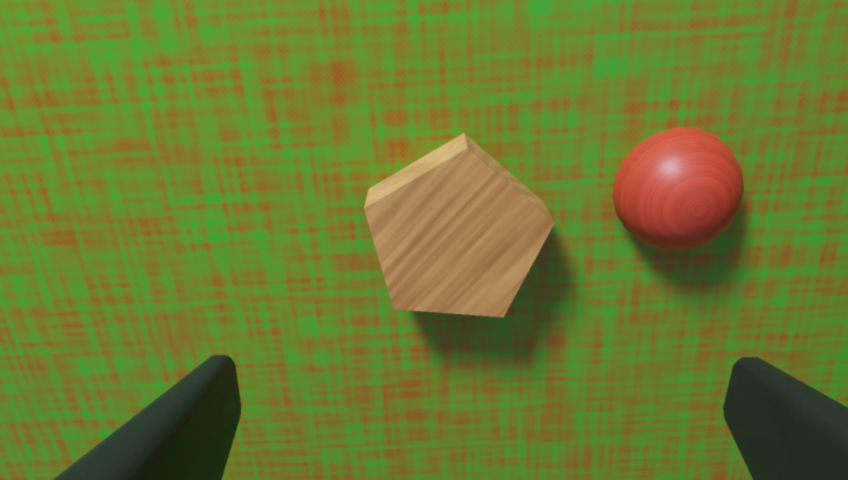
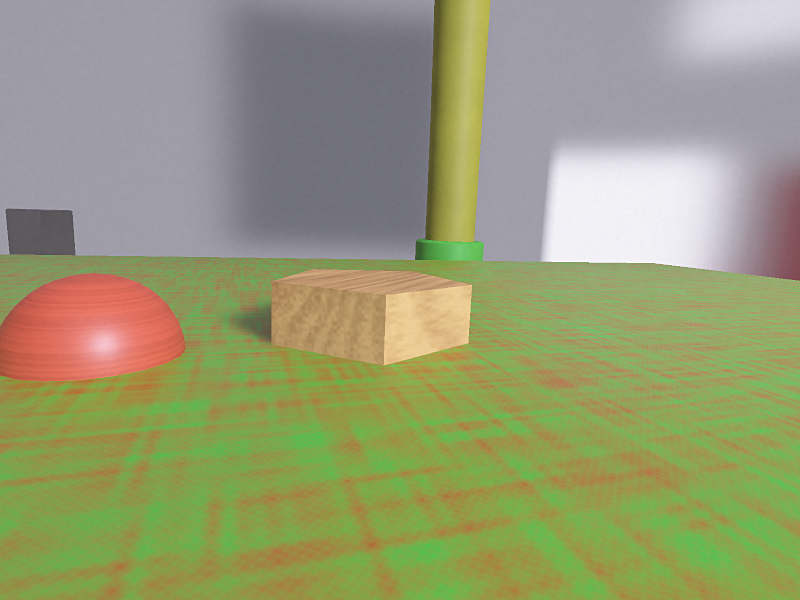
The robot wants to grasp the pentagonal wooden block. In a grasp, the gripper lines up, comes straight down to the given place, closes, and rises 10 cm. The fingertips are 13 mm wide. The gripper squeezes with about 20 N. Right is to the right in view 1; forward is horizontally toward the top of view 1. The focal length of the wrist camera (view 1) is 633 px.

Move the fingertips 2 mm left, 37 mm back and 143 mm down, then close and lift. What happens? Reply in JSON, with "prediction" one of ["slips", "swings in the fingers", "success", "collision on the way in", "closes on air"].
{"prediction": "success"}

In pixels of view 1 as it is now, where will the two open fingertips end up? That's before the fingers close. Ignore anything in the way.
[340, 244] and [551, 244]

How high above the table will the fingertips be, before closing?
7 mm
